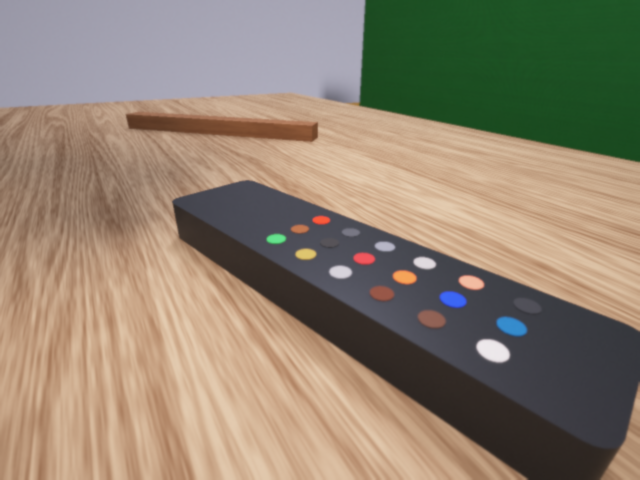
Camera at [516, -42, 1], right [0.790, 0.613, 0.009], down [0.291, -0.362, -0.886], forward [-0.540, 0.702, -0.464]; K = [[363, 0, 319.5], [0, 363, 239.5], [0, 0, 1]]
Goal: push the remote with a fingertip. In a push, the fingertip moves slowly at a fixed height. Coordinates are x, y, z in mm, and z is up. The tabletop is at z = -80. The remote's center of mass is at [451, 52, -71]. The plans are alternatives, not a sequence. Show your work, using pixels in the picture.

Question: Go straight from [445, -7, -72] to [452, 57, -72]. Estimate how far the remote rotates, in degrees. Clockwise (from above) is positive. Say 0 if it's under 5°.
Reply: Center of mass: [337, 268]
Path: [187, 356] to [345, 266]
The line of the push goes through the center of mass.
That leaves almost no lever to turn it.
Answer: 0

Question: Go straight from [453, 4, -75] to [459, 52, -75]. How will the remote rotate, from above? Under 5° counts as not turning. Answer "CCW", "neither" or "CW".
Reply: Center of mass: [337, 268]
Path: [240, 353] to [353, 283]
Looking along the push, its line passes 7 mm right of the center of mass.
Pushing on the right turns it counterclockwise.
Answer: CCW

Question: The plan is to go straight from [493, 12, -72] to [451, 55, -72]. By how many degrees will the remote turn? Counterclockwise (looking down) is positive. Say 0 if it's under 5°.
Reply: Center of mass: [337, 268]
Path: [380, 402] to [340, 266]
Looking along the push, its line passes 2 mm right of the center of mass.
The fingertip meets that side 51° from head-on, so it slides along it, and the force ends up right of the center of mass.
That turns it counterclockwise.
Answer: 17
